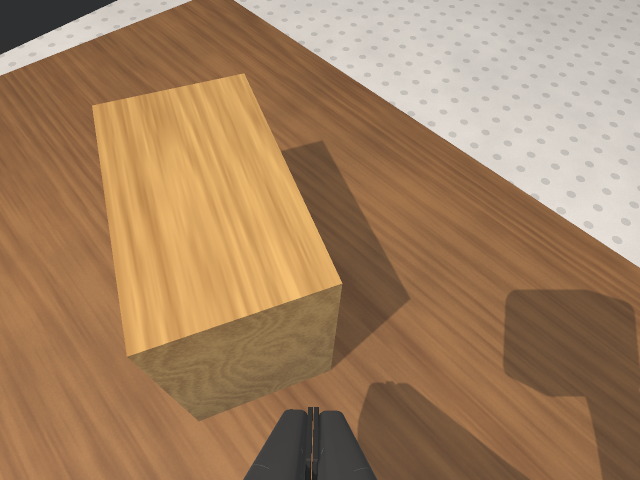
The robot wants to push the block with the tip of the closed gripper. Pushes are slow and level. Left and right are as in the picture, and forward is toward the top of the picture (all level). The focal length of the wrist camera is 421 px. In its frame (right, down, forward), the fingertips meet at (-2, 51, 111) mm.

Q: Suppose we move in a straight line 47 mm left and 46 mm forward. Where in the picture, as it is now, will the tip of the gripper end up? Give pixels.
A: (168, 278)

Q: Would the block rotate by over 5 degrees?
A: Yes
